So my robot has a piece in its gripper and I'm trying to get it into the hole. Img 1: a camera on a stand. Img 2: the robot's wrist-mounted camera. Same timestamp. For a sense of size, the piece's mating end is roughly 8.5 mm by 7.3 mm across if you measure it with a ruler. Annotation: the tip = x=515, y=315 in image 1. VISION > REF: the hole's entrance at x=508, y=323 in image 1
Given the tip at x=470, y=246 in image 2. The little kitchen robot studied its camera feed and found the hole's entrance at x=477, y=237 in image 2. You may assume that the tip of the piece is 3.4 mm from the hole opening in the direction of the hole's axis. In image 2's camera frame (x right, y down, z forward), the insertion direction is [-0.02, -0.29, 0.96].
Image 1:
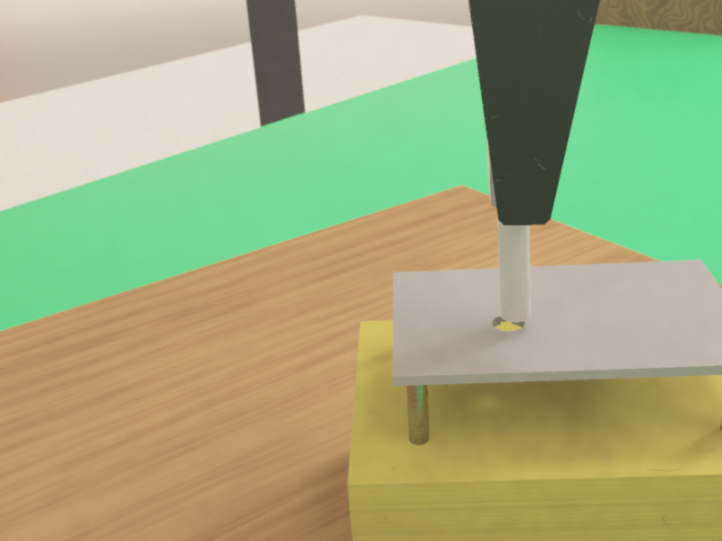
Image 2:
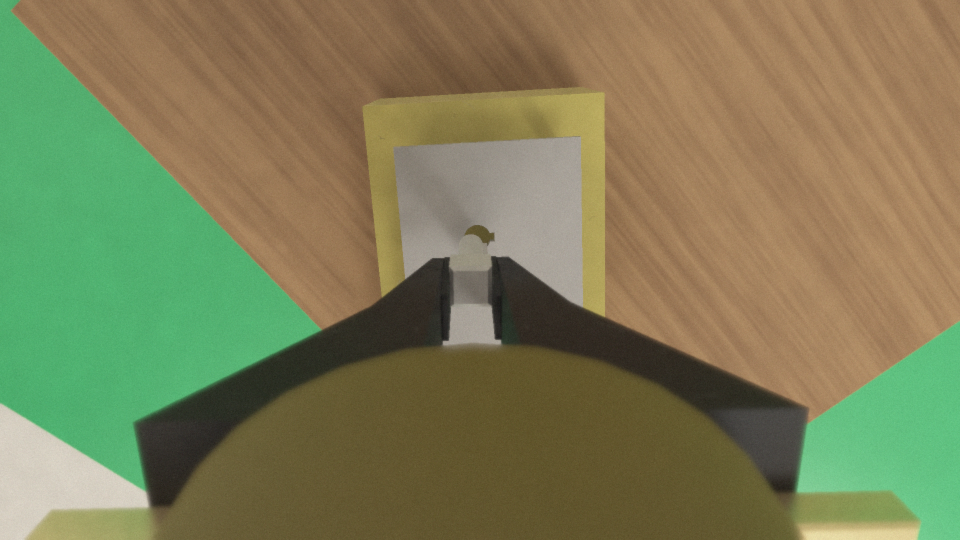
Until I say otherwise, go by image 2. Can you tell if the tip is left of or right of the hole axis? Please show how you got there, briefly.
Tip at x=470, y=246, hole at x=477, y=237
Gap along the axis ≈ 3.4 mm
Pushed straight in, it lands at x=470, y=243
Its miss has a component of 6.6 px left
Scale that way ≈ 3.26 px/mm
Offset = 6.6 / 3.26 = 2.0 mm
Final answer: Left

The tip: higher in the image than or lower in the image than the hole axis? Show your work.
Tip at x=470, y=246, hole at x=477, y=237
Gap along the axis ≈ 3.4 mm
Pushed straight in, it lands at x=470, y=243
Its miss has a component of 5.3 px down in the image
Scale that way ≈ 3.16 px/mm
Offset = 5.3 / 3.16 = 1.7 mm
Final answer: Lower

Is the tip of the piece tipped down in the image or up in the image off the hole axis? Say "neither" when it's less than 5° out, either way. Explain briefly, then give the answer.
Tip at x=470, y=246
30 mm back along its center line: x=470, y=271
If it were straight, that would be at x=471, y=275
The difference has a component of 3.9 px up in the image
At about 3.66 px/mm, that's 3.9 / 3.66 = 1.1 mm
Its back end leans asin(1.1 / 30) = 2° that way, so its tip points down in the image
Final answer: neither
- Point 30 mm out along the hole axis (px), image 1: x=509, y=211
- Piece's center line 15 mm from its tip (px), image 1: x=514, y=259
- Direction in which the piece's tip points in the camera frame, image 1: [0.10, 0.90, 0.43]
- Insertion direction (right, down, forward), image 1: [0.06, 0.90, 0.43]
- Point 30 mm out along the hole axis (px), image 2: x=478, y=265
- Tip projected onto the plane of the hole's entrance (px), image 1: x=515, y=327
